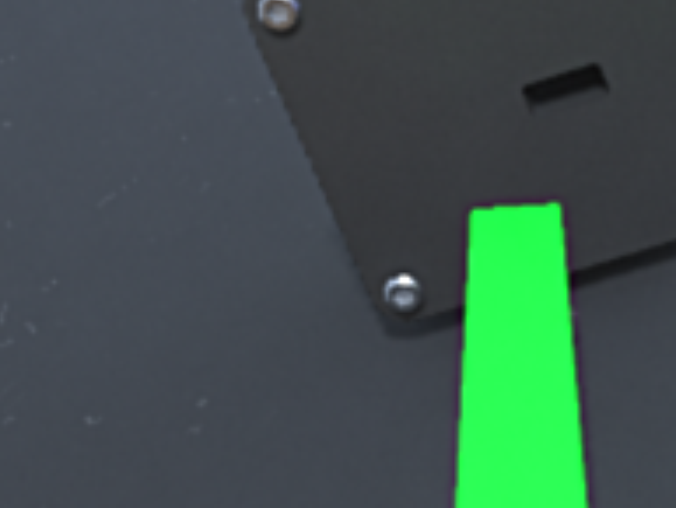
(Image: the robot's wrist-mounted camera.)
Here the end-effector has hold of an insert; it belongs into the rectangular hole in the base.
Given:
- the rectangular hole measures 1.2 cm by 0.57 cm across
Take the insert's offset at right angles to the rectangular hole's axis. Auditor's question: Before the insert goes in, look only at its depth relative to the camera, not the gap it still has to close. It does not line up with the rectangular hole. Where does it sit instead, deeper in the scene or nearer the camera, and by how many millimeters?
Deeper in the scene, 3.9 mm
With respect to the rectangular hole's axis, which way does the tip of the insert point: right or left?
left
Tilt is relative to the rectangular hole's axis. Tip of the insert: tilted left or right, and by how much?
Left by 4°
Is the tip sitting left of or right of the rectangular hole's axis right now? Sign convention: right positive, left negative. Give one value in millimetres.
-4.3
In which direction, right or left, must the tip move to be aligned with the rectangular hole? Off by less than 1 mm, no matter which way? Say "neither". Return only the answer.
right
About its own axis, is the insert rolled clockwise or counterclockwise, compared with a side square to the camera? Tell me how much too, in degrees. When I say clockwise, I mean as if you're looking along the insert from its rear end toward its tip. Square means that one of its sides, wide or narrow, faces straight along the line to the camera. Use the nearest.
2° counterclockwise
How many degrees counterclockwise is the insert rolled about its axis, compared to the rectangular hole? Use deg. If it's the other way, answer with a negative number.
-17
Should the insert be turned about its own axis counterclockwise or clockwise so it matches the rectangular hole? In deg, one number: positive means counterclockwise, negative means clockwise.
17
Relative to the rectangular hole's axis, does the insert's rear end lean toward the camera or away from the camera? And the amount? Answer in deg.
3° toward
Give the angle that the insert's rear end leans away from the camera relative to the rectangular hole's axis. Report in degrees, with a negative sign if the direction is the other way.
-3
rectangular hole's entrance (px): (565, 91)
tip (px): (516, 223)
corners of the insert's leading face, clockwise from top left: (471, 210), (559, 204), (560, 236), (473, 241)
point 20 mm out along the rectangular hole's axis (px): (560, 154)
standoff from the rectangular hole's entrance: 31.6 mm
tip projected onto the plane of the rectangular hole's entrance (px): (532, 112)
